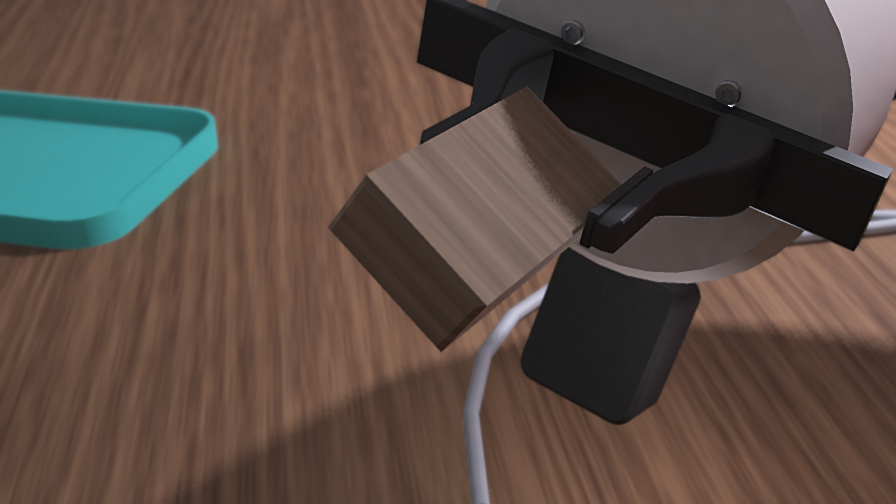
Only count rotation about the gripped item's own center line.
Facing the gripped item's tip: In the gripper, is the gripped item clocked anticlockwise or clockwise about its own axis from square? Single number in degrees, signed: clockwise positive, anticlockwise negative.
25.4
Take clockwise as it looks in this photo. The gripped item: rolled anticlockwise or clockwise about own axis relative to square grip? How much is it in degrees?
Clockwise, 25.4 degrees
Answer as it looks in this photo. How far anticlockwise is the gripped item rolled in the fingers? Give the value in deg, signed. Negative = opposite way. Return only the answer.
-25.4
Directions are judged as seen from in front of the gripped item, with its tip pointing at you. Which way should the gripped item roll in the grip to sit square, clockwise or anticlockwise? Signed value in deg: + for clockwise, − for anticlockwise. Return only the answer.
-25.4
